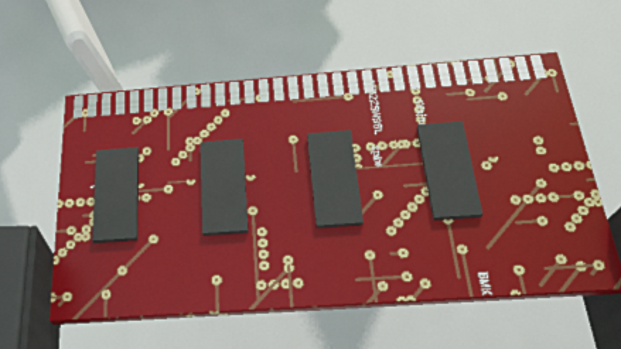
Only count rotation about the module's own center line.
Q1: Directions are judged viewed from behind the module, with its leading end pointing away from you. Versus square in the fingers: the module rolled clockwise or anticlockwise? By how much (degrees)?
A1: anticlockwise, 5°
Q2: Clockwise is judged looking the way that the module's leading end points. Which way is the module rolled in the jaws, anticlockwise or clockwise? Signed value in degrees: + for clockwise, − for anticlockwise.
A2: -5
